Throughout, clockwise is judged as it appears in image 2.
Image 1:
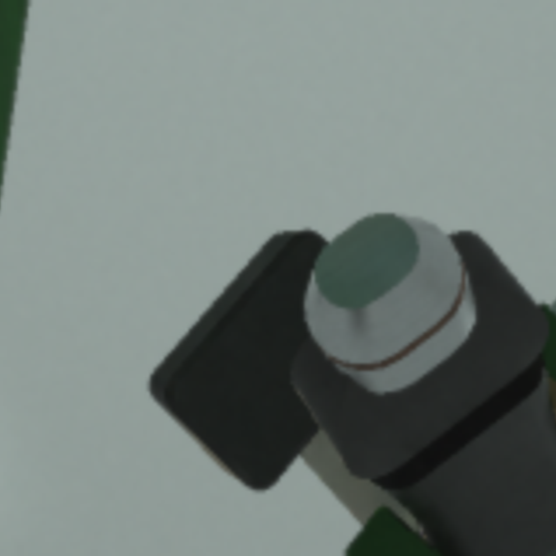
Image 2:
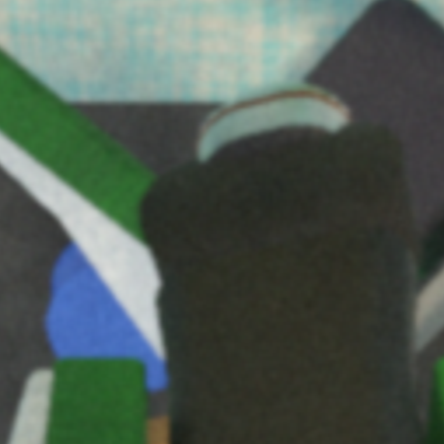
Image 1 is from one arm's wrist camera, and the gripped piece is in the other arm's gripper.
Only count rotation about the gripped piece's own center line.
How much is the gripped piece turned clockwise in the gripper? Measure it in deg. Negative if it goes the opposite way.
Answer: -15
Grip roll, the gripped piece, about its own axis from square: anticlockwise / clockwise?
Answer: anticlockwise
